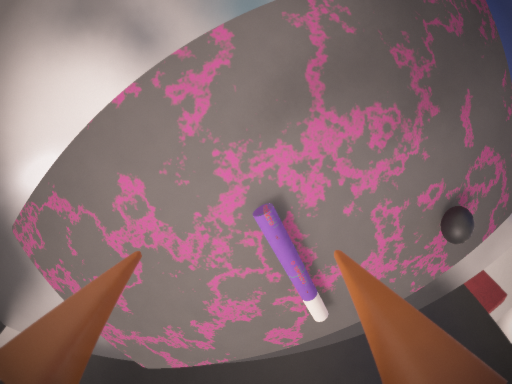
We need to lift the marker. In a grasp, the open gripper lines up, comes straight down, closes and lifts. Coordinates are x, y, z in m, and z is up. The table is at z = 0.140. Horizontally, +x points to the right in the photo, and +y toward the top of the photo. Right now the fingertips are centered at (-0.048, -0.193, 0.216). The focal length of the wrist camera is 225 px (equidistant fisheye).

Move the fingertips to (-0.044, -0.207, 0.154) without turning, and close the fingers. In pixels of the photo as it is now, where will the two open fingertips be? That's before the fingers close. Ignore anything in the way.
(188, 218) and (310, 216)

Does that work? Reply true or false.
false

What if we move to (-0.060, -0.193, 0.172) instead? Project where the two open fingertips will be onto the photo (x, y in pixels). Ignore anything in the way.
(154, 211) and (292, 209)

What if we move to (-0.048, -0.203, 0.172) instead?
(173, 226) and (310, 224)

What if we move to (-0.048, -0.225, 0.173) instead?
(178, 255) and (307, 253)

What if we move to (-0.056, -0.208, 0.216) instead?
(136, 276) and (312, 279)

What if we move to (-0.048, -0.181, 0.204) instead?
(145, 219) and (330, 216)

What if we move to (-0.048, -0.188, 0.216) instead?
(138, 245) and (336, 244)

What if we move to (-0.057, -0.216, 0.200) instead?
(149, 268) and (303, 269)

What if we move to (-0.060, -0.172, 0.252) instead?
(59, 260) and (343, 273)
